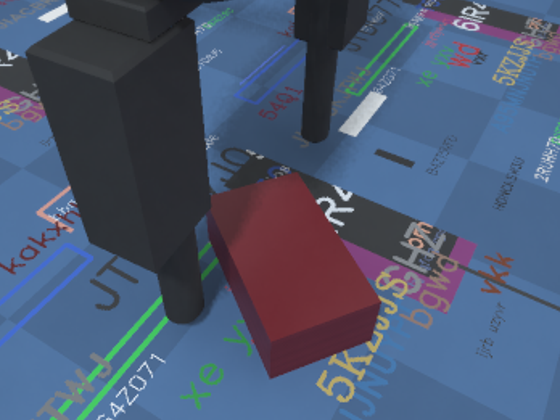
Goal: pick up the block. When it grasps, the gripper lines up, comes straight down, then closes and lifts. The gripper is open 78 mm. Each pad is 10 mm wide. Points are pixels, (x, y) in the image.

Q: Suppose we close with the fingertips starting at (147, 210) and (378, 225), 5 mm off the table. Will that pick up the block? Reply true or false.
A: false
